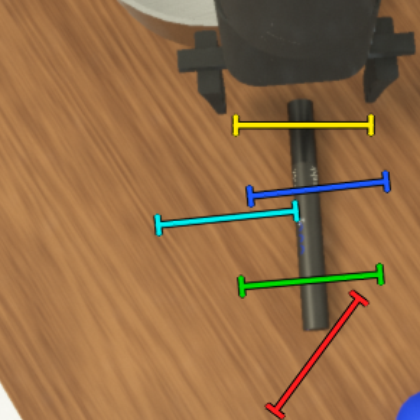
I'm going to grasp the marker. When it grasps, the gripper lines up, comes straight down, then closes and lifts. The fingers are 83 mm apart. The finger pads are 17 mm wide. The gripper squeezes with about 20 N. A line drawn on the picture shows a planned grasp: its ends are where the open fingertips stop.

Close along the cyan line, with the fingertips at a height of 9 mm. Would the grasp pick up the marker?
No
